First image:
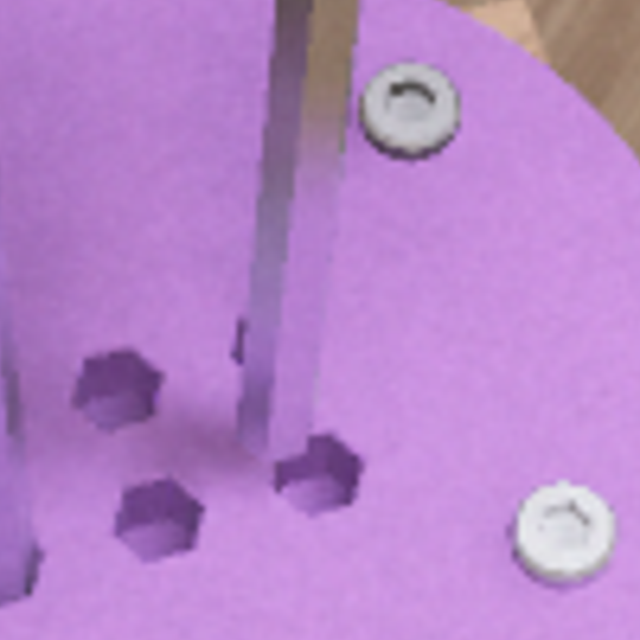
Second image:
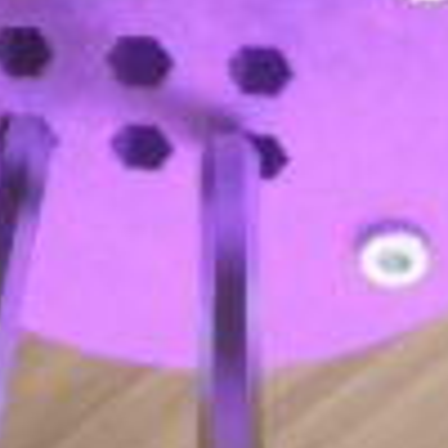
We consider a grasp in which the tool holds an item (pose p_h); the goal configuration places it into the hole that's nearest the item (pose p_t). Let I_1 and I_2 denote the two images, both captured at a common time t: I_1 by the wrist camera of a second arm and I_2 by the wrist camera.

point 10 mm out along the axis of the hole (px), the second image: (244,248)
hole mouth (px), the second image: (255,158)

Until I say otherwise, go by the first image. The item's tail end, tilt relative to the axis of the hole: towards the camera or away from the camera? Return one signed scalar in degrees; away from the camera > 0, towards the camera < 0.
7

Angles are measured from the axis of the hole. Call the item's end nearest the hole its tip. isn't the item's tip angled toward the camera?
yes

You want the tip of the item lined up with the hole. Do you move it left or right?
right

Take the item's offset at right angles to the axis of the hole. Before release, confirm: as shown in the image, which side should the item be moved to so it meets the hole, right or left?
Right
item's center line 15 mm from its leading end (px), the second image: (229,280)
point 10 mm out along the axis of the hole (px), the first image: (318,388)

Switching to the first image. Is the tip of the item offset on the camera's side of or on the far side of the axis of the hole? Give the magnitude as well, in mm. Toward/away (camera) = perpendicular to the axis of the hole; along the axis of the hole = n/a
1.4 mm to the far side

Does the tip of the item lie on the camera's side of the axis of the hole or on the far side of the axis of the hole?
far side
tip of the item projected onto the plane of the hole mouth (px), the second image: (232,135)
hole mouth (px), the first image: (317,472)
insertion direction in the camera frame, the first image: [-0.06, 0.58, 0.81]
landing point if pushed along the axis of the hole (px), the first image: (274,449)
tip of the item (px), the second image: (229,154)
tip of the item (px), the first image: (273,432)

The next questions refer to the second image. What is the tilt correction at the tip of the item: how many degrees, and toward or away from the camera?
6° toward the camera
